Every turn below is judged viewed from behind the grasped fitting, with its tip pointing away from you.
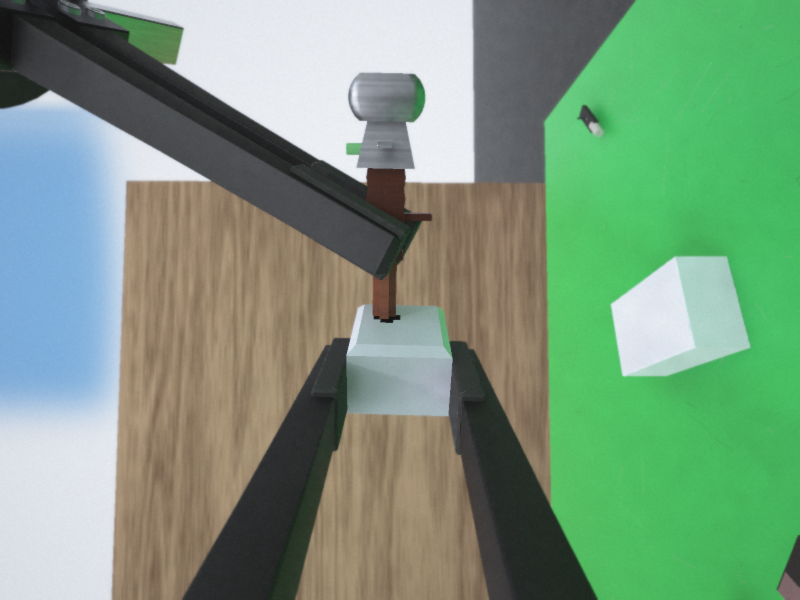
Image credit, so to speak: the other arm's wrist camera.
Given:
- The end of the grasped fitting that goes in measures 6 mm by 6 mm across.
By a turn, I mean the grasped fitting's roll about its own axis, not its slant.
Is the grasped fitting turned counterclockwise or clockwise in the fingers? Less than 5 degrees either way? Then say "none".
counterclockwise
